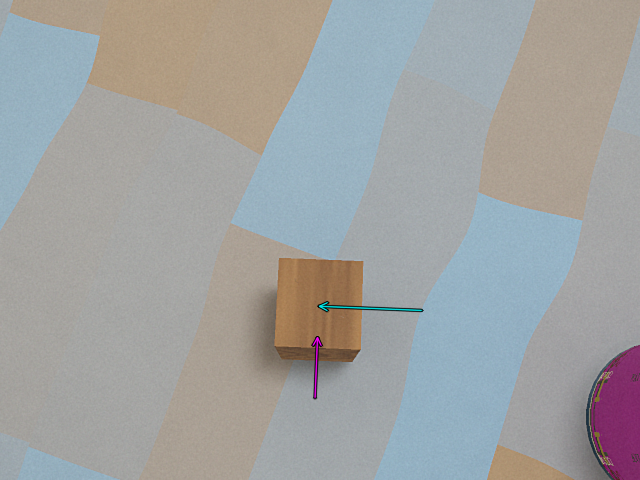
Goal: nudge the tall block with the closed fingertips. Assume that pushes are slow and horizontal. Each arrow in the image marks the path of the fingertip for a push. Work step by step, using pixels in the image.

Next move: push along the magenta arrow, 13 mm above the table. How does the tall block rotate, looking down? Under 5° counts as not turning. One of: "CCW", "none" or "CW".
Center of mass: (318, 314)
Path: (315, 397) to (317, 337)
The line of the push goes through the center of mass.
That leaves almost no lever to turn it.
Answer: none
